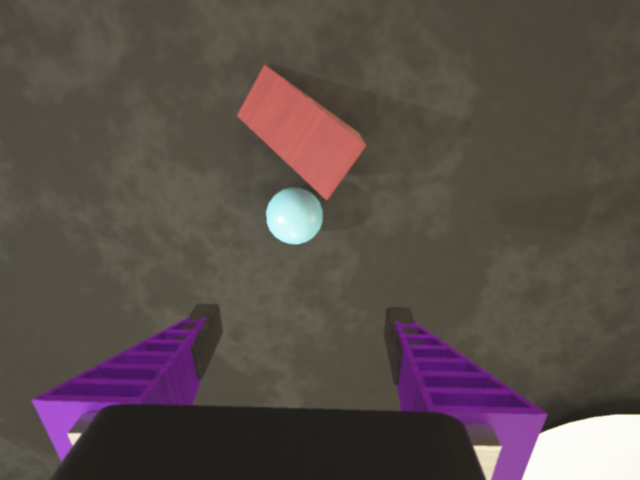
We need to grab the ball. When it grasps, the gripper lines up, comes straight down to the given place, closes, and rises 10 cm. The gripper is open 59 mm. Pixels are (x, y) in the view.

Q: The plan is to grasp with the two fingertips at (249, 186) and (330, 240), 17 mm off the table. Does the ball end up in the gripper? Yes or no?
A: Yes
